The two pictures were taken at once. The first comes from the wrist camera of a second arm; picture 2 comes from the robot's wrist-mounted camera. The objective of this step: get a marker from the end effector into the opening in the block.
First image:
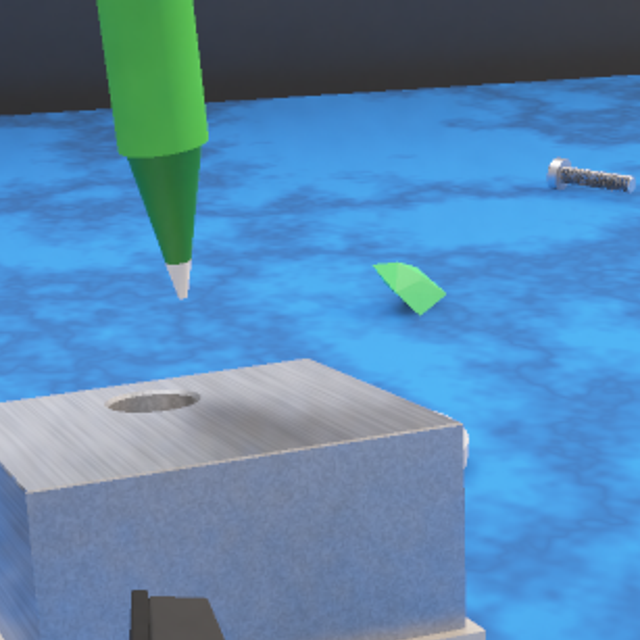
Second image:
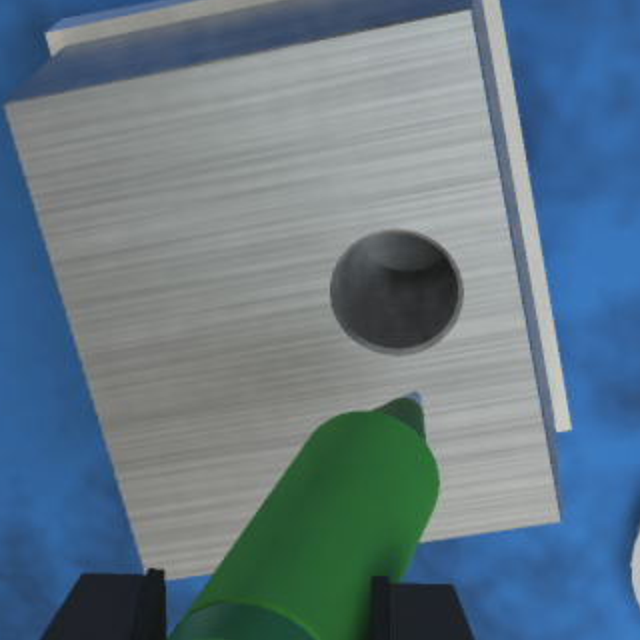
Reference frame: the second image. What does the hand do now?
Swing the marker's tail end 9° right and 4° farther from the camera, pivoting on its leading end. Move the marker 4 mm left and 7 mm closer to the camera. Then slide it straight in.
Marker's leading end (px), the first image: [182, 297]
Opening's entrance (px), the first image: [152, 400]
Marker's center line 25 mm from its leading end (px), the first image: [166, 166]
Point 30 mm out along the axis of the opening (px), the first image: [141, 241]
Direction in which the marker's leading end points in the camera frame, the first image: [0.16, 0.89, 0.42]
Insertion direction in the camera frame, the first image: [0.09, 0.95, 0.29]
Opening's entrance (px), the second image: [396, 293]
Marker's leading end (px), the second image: [415, 397]
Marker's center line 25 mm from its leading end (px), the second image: [375, 466]
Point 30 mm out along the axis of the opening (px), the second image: [383, 378]
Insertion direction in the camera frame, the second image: [0.09, -0.45, 0.89]
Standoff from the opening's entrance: 18 mm
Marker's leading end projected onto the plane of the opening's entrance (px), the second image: [420, 344]
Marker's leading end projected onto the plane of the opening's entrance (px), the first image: [189, 393]
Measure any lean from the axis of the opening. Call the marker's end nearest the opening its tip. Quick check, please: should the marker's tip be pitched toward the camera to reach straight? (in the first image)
Yes
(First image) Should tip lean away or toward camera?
toward
